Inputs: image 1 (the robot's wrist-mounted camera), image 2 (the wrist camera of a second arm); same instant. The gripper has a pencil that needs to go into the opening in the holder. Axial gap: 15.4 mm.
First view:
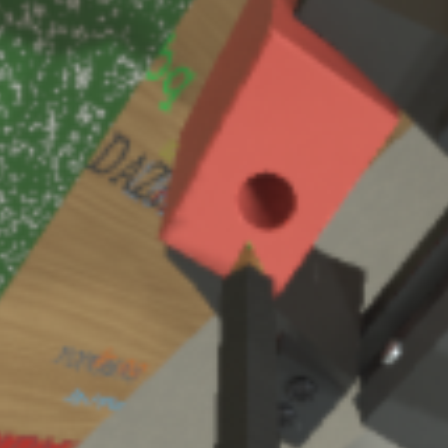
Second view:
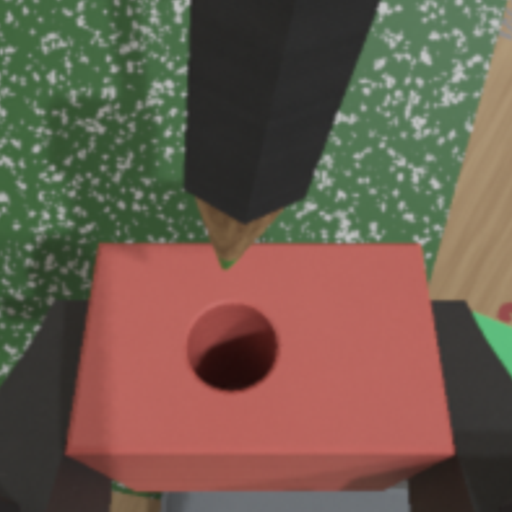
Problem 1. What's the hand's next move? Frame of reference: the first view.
Tilt the pencil's back end 3° to the left and 7° away from the viewer, pivoting on its leading end. Shift the pencil 2.2 mm to the right and 1.0 mm away from the viewer. Then guide it straight in.
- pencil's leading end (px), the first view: (247, 245)
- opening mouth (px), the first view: (265, 202)
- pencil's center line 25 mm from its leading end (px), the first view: (247, 322)
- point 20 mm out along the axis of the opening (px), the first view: (258, 268)
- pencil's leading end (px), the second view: (225, 265)
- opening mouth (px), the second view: (231, 344)
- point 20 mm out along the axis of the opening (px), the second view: (221, 268)
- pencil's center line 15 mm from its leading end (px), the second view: (243, 174)
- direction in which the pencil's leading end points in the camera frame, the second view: [-0.14, 0.50, 0.86]
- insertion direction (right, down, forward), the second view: [0.00, 0.50, 0.87]
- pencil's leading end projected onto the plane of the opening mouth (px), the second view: (232, 323)
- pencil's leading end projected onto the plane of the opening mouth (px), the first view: (254, 195)
